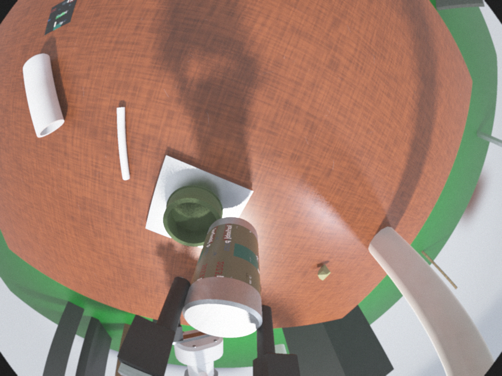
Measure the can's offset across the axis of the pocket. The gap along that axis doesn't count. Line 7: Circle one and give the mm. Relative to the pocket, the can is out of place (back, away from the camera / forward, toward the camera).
Back, away from the camera, 5 mm
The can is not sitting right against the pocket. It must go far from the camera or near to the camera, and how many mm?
Near to the camera, by 5 mm.
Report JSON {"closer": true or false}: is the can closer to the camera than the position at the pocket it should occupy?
{"closer": false}
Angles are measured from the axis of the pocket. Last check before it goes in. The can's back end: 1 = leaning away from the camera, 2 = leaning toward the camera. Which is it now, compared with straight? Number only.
2
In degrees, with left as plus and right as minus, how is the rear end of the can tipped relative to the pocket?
+9.5°
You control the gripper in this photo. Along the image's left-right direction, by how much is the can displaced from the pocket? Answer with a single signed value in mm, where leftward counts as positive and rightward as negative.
-42 mm
